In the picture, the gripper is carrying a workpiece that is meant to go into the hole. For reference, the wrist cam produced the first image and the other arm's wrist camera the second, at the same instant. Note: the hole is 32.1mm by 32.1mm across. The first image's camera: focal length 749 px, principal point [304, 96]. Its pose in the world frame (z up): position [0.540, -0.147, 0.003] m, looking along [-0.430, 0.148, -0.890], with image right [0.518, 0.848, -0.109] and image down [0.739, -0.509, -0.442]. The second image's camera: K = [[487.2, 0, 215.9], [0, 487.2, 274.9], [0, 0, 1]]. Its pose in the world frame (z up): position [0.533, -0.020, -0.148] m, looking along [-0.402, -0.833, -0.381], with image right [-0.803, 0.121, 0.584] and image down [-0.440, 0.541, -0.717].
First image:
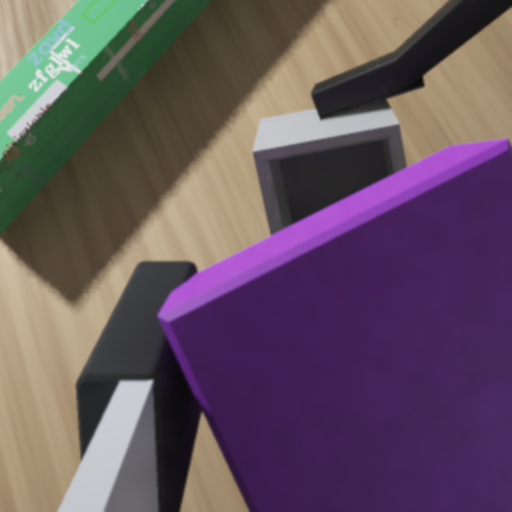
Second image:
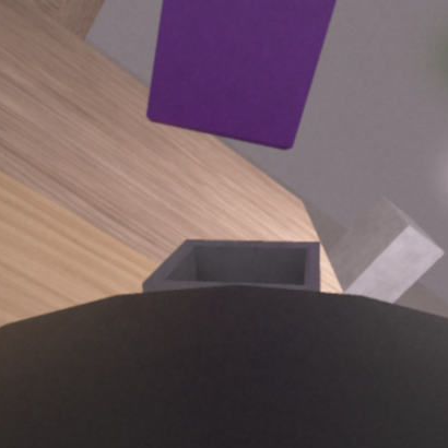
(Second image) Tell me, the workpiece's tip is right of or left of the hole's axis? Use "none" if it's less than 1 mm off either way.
Left
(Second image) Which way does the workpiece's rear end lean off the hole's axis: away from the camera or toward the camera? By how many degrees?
Toward, 11°
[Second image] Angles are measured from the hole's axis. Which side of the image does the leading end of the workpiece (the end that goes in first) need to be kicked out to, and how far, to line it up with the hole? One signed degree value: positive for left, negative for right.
-14°
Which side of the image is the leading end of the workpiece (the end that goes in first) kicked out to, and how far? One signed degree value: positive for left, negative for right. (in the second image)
14°
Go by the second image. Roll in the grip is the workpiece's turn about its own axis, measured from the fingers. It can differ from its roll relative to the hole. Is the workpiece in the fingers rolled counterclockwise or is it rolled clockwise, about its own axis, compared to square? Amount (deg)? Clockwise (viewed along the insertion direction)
Counterclockwise, 26°
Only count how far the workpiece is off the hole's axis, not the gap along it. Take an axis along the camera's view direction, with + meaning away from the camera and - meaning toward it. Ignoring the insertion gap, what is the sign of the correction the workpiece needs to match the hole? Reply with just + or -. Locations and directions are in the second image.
-
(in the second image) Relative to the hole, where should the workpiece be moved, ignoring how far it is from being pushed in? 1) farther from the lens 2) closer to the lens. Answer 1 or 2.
2
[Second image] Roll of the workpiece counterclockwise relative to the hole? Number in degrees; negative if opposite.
14
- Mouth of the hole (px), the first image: [339, 207]
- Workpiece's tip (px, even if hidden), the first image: [334, 287]
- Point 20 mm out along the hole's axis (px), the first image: [343, 236]
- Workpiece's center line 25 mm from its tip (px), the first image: [350, 307]
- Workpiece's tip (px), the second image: [216, 120]
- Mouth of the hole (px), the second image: [241, 260]
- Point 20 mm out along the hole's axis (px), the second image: [240, 180]
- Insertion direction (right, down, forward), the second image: [0.03, 0.95, 0.32]
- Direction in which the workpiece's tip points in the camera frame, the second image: [-0.22, 0.85, 0.48]
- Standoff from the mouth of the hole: 34 mm
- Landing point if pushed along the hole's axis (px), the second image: [220, 255]
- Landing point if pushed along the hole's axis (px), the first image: [329, 230]
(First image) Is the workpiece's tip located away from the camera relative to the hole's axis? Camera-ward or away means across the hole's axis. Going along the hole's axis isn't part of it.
Yes
